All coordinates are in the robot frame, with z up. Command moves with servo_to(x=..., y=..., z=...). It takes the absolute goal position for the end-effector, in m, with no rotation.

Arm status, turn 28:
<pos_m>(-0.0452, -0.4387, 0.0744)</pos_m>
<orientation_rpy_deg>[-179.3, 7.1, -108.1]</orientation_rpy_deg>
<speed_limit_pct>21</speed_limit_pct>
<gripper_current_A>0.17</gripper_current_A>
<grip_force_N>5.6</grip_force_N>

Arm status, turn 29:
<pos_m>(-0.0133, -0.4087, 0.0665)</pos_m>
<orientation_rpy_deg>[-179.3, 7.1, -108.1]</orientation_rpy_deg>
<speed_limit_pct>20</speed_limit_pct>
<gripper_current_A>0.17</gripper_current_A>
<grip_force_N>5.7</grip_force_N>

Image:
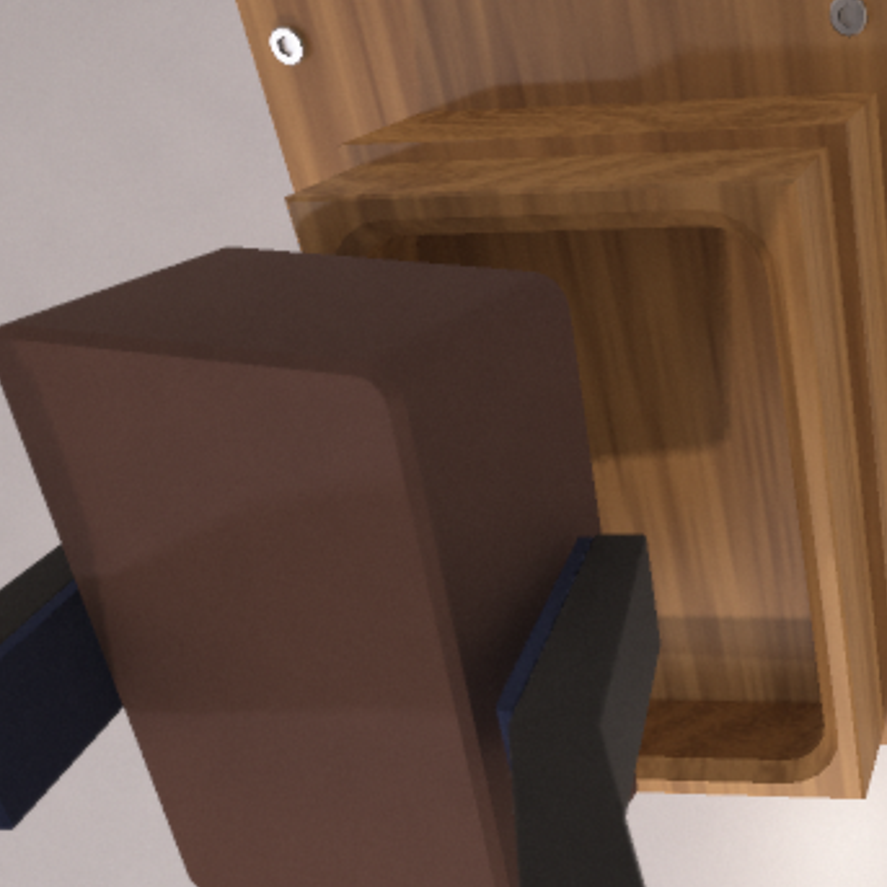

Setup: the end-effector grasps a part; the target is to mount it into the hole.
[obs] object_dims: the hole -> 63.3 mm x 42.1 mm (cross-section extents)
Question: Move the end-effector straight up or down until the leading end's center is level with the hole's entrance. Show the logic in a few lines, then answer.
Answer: Now at (-0.0133, -0.4087, 0.0665)
Move by (0.0000, 0.0000, -0.0099)
x: -0.0133 + 0.0000 = -0.0133
y: -0.4087 + 0.0000 = -0.4087
z: 0.0665 - 0.0099 = 0.0566
So: servo_to(x=-0.0133, y=-0.4087, z=0.0566)

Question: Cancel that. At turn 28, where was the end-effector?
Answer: (-0.0452, -0.4387, 0.0744)
